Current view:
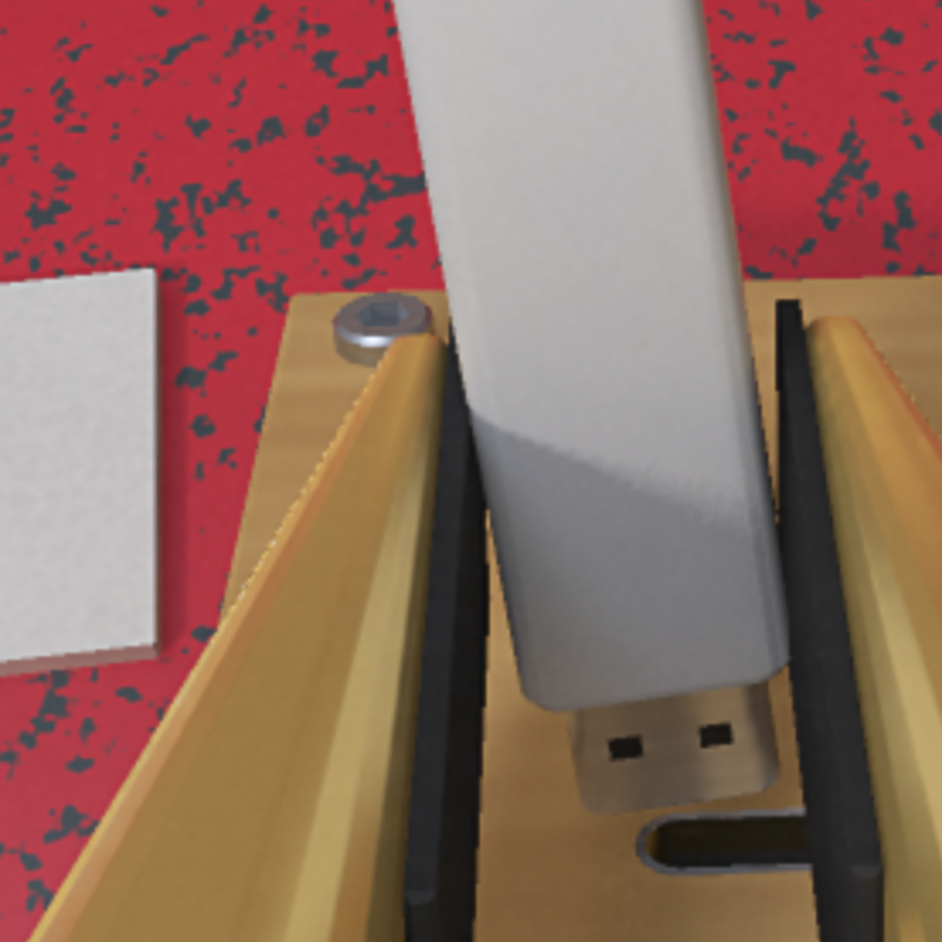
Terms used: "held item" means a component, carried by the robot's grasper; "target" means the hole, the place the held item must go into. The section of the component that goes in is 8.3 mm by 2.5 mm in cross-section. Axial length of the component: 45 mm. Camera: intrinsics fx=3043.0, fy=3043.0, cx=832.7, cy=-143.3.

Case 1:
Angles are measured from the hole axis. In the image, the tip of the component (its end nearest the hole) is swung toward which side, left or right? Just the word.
right
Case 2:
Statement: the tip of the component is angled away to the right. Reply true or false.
true
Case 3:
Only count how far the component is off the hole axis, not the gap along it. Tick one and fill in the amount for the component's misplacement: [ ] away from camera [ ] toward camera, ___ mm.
Away from camera, 1.7 mm
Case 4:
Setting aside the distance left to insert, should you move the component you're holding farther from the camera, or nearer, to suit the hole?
Nearer
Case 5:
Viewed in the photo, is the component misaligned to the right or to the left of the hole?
Left
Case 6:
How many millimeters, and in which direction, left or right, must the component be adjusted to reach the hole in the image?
2.9 mm, right
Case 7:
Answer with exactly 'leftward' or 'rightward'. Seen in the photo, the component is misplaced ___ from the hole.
leftward
